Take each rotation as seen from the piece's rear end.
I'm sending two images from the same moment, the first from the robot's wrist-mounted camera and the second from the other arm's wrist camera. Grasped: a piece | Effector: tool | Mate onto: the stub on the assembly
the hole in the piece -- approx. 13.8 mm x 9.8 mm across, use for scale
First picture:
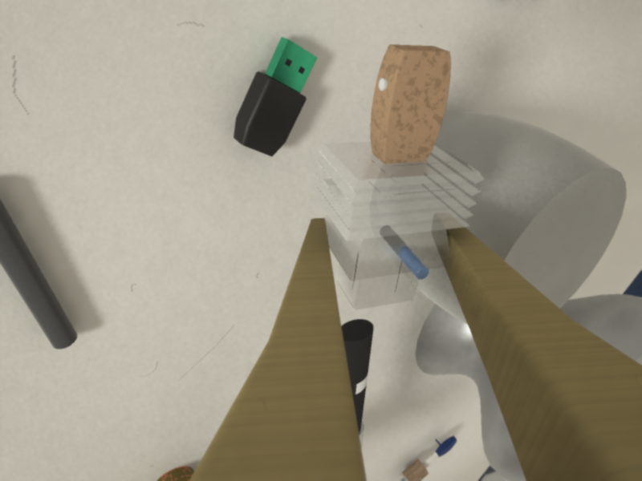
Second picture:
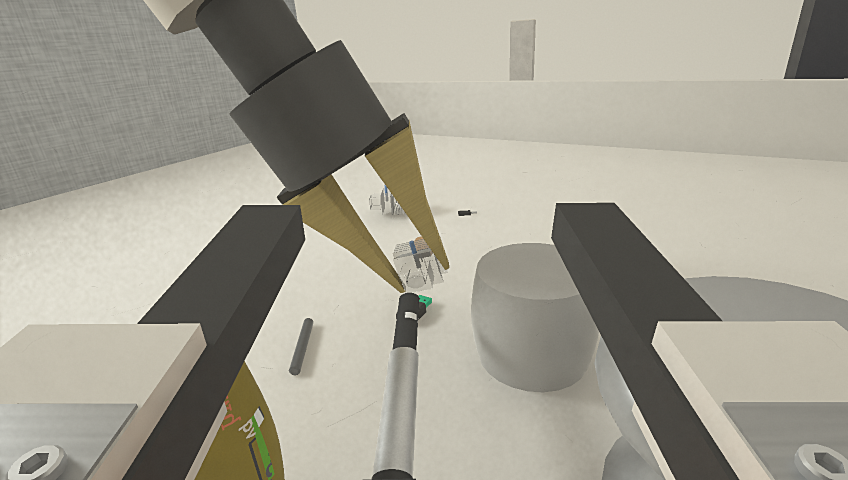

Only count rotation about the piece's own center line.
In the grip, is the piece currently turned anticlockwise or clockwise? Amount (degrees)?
anticlockwise, 15.5°

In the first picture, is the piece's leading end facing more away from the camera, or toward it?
away
